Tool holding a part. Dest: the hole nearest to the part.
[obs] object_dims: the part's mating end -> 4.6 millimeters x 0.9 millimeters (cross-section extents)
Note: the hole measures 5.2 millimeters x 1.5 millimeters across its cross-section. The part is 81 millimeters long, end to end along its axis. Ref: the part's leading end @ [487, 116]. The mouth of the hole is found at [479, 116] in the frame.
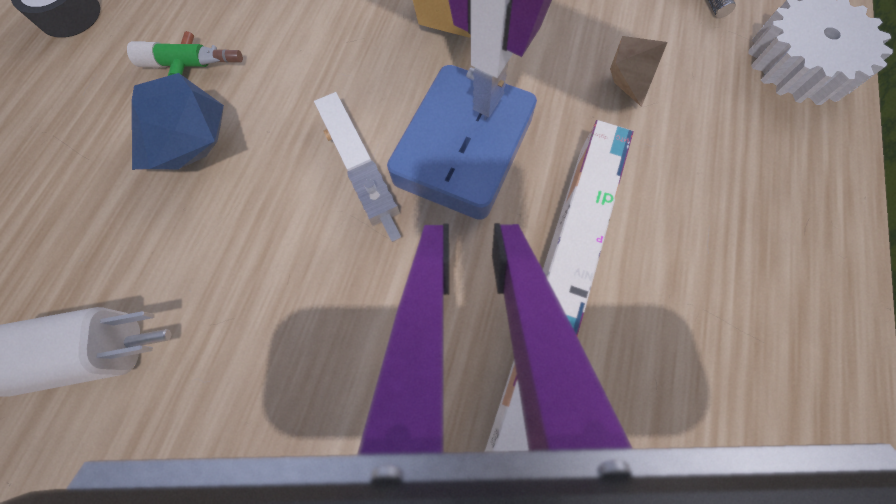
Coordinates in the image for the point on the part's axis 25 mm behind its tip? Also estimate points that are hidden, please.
[489, 83]
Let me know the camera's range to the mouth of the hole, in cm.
19.8 cm
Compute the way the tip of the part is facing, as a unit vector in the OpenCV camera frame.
[0.03, 0.23, 0.97]
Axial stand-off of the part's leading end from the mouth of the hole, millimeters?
0.4 mm
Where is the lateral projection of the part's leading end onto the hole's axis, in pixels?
[479, 116]
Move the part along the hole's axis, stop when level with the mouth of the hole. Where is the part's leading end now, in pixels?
[487, 117]
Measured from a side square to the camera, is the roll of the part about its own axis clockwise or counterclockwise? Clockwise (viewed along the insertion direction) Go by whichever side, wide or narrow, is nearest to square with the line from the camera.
clockwise
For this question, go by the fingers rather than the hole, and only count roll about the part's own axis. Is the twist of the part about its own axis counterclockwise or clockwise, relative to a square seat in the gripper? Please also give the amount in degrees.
Can't tell exactly from this view: somewhere between 22 degrees clockwise and 7 degrees counterclockwise. A closer look or another angle would help.
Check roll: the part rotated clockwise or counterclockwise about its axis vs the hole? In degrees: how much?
Can't tell exactly from this view: probably between 16 degrees clockwise and 12 degrees counterclockwise. A closer look or another angle would help.
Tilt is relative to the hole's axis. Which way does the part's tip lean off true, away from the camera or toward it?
Away
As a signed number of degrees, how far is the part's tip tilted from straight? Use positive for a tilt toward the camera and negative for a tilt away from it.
-6°
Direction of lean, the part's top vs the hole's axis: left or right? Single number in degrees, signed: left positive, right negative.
1
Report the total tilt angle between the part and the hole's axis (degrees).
6
